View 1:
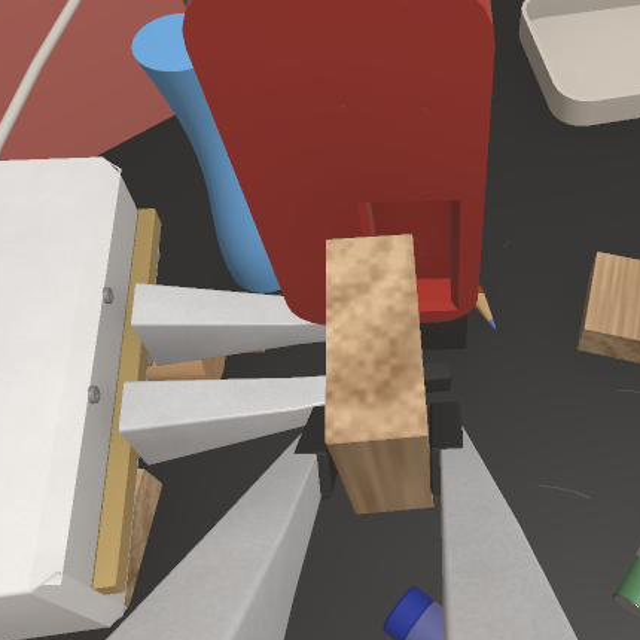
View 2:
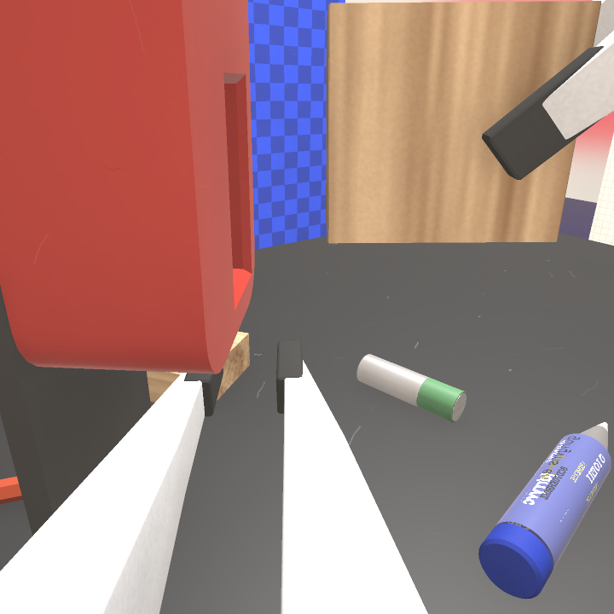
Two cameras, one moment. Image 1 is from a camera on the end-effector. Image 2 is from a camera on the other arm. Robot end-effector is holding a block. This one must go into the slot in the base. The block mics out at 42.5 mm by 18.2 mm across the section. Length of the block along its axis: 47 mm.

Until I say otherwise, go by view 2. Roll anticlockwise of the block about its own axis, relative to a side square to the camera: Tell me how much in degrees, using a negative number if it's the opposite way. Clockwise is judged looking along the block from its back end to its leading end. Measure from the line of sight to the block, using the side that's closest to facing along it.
5

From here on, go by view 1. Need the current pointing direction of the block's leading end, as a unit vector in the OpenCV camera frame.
[-0.10, -0.86, 0.50]

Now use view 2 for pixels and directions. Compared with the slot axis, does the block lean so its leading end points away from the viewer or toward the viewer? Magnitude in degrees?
toward, 2°

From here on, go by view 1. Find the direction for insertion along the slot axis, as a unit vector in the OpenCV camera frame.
[-0.06, -0.88, 0.48]

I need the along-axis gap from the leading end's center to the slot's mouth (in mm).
19.7 mm

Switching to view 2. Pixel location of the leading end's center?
(327, 129)

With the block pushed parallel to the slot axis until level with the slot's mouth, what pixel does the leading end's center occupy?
(230, 127)

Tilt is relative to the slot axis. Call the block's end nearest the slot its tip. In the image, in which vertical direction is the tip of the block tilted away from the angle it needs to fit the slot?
Down

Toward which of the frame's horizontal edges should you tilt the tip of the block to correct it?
Toward the top edge

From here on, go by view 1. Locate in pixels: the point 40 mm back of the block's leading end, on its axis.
(385, 449)

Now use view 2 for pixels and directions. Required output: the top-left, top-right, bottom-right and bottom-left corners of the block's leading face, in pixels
(328, 3), (327, 243), (325, 221), (326, 15)

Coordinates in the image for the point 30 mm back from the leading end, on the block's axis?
(474, 128)

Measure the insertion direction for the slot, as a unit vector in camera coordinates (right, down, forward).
[-1.00, -0.04, 0.04]

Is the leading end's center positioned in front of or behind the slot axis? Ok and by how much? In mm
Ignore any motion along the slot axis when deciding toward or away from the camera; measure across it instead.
in front, 9.9 mm

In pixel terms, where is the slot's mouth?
(240, 191)

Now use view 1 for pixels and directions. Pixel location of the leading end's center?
(378, 294)

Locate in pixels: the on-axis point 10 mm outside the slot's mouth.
(414, 293)

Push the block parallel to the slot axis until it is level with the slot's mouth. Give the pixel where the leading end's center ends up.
(379, 229)

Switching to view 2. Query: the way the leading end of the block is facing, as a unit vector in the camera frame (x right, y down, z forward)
[-1.00, 0.01, 0.00]

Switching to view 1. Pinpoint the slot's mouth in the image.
(413, 263)

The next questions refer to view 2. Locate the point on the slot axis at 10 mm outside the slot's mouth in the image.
(283, 192)

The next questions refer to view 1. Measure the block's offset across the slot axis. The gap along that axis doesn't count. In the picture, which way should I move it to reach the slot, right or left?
right

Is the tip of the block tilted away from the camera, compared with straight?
Yes

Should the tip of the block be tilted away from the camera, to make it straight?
No
